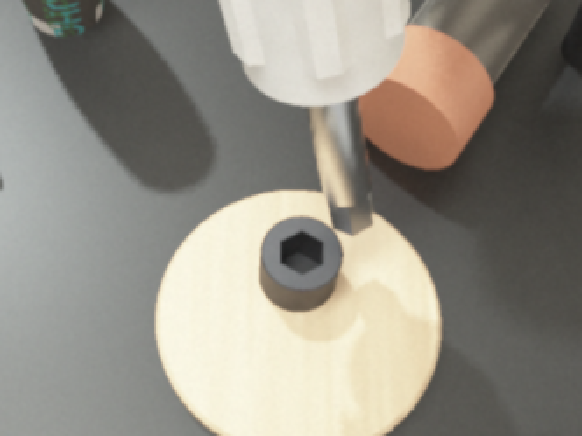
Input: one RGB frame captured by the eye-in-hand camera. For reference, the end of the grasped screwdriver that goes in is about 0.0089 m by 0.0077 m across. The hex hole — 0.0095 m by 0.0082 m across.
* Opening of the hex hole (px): (302,252)
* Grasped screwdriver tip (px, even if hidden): (352,219)
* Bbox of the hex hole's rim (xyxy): [280, 231, 323, 273]
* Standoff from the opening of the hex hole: 5.8 mm
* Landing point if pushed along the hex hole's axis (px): (349,231)
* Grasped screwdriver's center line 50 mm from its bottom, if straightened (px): (394,67)
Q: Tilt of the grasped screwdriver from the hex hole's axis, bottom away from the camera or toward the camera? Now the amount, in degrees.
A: Toward, 7.1 degrees
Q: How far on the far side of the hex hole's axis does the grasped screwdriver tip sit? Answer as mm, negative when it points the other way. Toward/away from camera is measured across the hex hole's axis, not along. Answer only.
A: 6.6
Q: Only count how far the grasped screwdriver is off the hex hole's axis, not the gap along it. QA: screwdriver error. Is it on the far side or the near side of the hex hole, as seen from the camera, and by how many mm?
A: Far side, 6.6 mm
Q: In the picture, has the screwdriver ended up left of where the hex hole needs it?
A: No
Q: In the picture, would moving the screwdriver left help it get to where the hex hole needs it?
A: Yes
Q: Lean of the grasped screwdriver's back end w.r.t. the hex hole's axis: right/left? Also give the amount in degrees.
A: Left, 14.3 degrees
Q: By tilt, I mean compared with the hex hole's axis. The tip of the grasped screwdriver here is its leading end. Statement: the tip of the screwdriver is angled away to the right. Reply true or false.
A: true
